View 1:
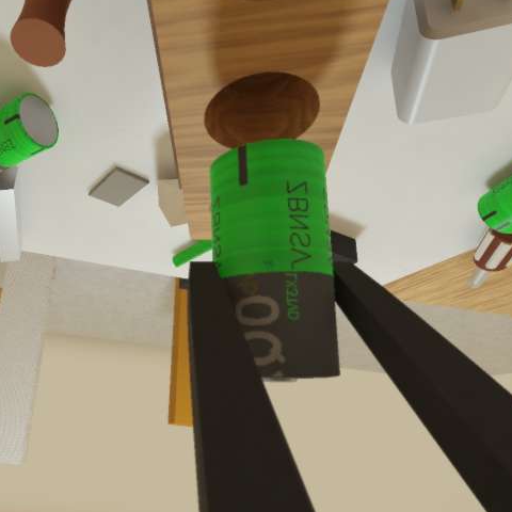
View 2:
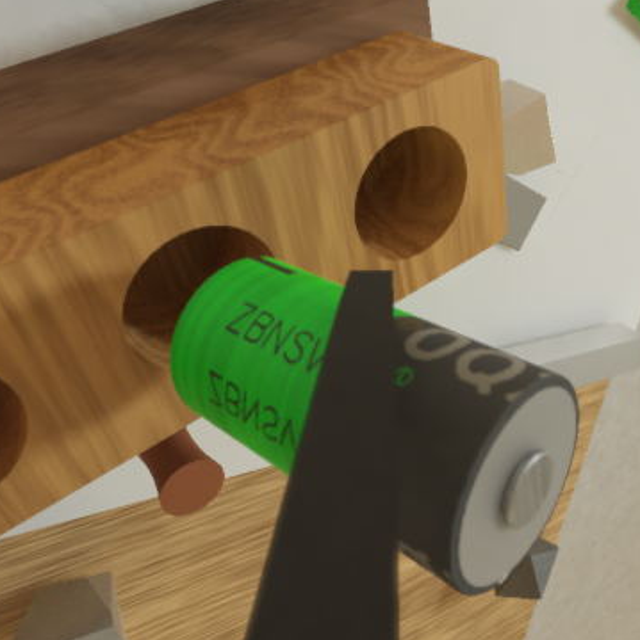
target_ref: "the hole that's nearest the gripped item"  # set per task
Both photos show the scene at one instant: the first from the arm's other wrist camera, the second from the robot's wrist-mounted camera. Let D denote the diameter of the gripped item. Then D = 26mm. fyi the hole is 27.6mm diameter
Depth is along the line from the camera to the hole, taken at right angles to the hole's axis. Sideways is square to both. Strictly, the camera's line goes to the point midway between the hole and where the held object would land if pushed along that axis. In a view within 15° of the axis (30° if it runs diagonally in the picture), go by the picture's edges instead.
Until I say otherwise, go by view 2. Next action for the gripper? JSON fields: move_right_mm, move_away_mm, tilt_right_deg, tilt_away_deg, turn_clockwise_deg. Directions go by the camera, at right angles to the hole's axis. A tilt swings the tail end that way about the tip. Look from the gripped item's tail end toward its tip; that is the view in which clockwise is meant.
{"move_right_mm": -0.5, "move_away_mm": 0.8, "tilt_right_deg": -12, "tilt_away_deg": -1, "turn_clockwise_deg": 0}
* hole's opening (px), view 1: [259, 116]
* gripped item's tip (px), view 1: [264, 163]
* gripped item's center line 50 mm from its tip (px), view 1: [275, 375]
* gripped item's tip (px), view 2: [244, 337]
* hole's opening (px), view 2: [206, 301]
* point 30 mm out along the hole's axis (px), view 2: [296, 397]
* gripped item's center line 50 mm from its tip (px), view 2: [523, 486]
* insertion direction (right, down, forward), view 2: [-0.60, -0.41, 0.69]
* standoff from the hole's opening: 14.2 mm
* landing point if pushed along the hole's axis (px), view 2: [205, 297]
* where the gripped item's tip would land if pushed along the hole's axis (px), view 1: [263, 116]
